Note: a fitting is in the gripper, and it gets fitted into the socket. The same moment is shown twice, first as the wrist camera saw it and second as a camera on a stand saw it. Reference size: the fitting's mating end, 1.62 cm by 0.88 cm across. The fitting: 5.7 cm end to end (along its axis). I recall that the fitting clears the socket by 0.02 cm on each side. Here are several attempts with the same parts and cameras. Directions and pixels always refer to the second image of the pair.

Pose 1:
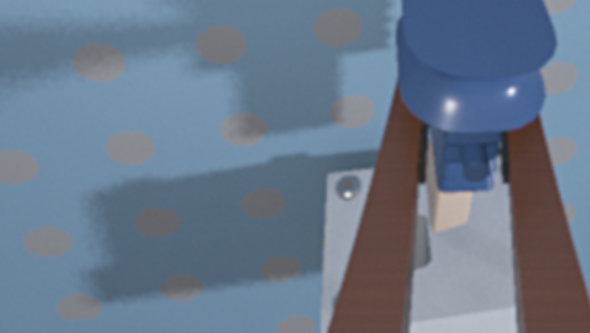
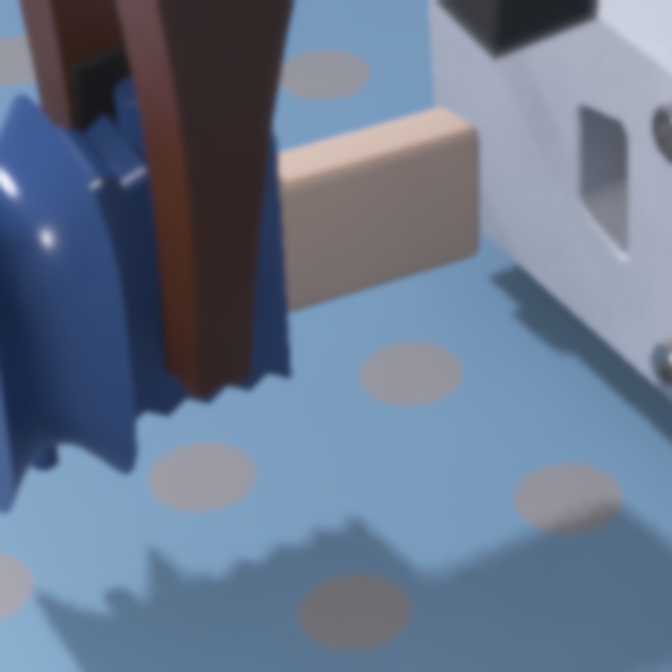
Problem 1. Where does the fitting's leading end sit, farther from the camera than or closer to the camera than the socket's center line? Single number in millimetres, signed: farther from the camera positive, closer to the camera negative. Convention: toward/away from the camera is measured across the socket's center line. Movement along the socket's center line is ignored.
+6

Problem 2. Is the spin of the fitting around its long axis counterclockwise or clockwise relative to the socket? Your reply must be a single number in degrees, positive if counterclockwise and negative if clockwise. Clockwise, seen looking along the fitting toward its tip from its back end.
-1
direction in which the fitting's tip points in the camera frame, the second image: [0.87, -0.33, 0.36]
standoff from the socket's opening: 12 mm

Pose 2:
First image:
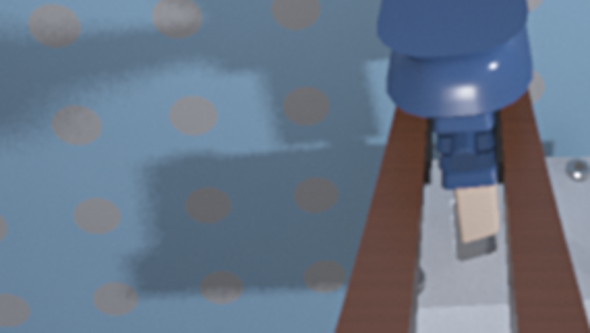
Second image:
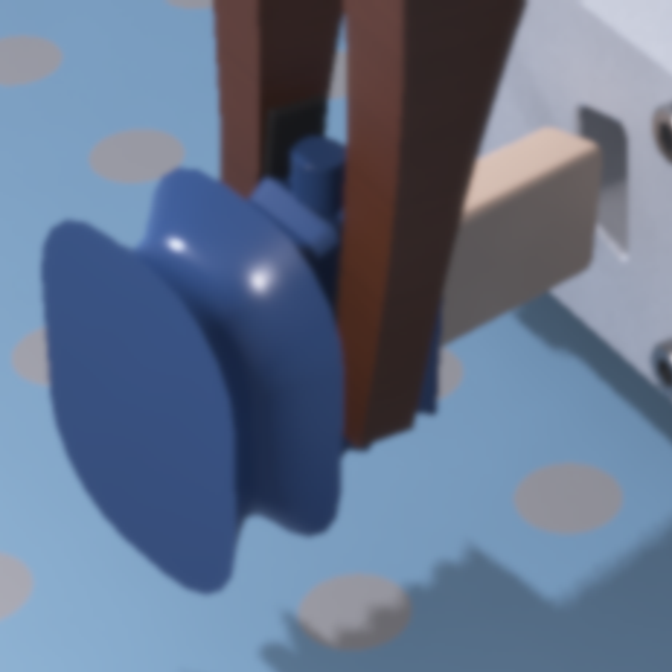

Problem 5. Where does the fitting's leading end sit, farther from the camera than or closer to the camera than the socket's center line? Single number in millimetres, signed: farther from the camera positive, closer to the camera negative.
+2

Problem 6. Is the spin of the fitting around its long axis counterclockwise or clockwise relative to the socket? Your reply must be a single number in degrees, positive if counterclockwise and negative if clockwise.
-5
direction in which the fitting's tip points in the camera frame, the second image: [0.72, -0.47, 0.51]
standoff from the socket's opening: 3 mm

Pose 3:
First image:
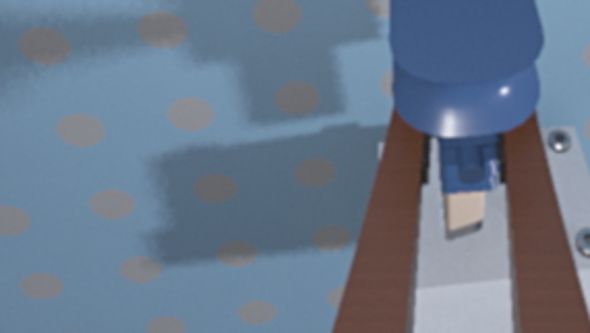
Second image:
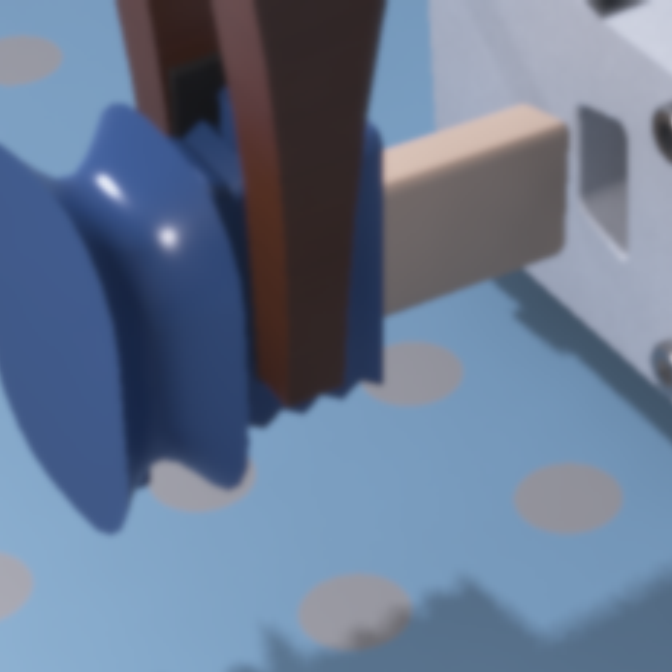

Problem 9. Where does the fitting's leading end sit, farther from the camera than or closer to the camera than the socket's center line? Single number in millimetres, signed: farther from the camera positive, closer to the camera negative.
-2

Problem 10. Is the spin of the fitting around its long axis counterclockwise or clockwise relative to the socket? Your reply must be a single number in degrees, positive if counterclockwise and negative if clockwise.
-2
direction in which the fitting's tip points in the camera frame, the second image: [0.82, -0.37, 0.43]
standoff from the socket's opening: 7 mm

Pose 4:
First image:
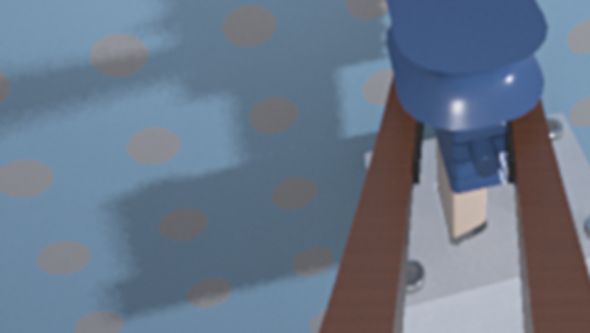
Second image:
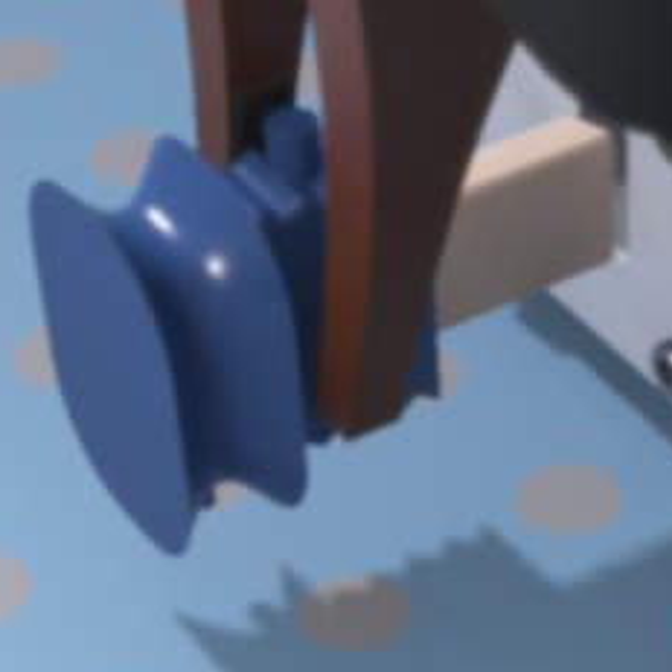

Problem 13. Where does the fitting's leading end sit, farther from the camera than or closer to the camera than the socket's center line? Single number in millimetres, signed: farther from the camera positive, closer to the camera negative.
0

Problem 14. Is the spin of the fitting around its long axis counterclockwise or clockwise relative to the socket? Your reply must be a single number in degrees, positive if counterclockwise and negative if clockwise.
0
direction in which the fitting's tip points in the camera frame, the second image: [0.83, -0.40, 0.39]
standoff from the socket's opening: 1 mm

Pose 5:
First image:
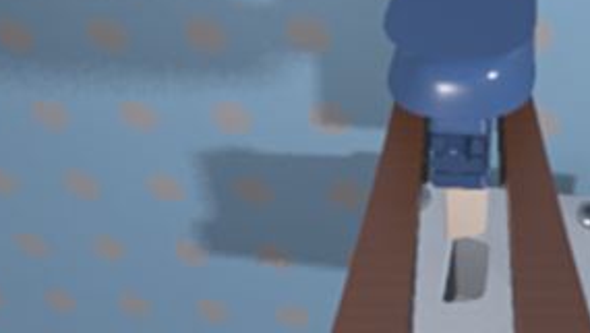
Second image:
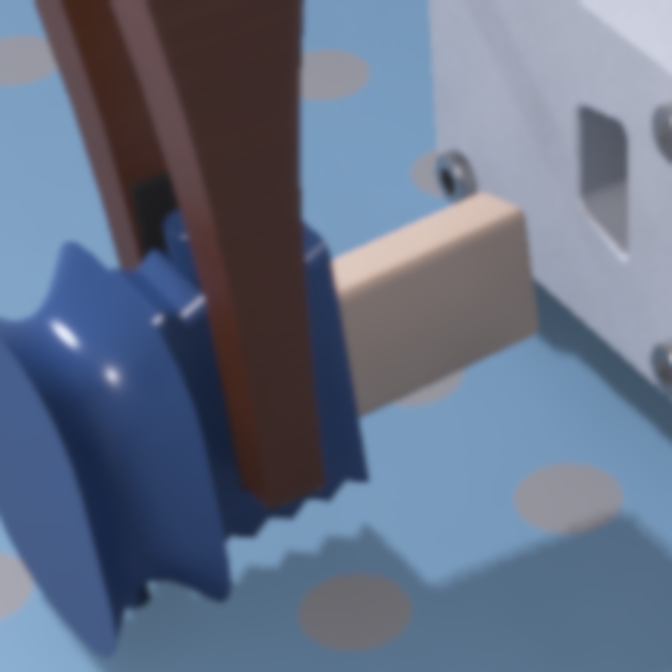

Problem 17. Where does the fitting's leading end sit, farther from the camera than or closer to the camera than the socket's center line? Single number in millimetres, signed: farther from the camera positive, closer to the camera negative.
+3

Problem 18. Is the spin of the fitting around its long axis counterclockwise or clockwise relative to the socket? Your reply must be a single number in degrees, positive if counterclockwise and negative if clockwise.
+2
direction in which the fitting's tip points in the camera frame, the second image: [0.82, -0.44, 0.36]
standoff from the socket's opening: 12 mm
